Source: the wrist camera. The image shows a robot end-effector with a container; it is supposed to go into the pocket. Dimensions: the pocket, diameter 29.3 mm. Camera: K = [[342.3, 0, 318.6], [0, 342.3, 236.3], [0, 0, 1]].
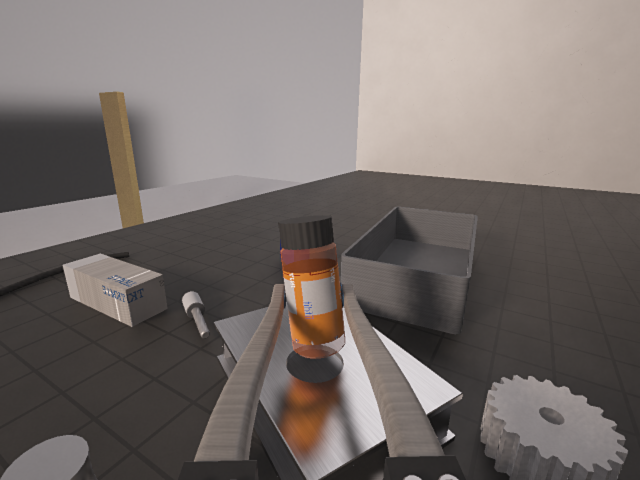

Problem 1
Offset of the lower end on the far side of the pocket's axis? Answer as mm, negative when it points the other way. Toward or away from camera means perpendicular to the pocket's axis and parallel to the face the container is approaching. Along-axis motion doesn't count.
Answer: +3.0

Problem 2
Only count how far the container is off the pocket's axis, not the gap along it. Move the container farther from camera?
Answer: No

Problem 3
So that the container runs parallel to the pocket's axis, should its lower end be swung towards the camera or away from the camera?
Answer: Away

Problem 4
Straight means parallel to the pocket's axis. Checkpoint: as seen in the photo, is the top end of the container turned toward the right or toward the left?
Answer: left
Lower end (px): (319,346)
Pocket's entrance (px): (314,362)
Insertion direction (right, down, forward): [-0.01, 0.95, 0.31]
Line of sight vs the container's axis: 63°
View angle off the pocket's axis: 52°
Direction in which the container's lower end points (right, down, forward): [0.11, 0.98, 0.17]
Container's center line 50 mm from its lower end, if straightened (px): (321,255)
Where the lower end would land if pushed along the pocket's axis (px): (319,358)
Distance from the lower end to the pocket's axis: 3.8 mm
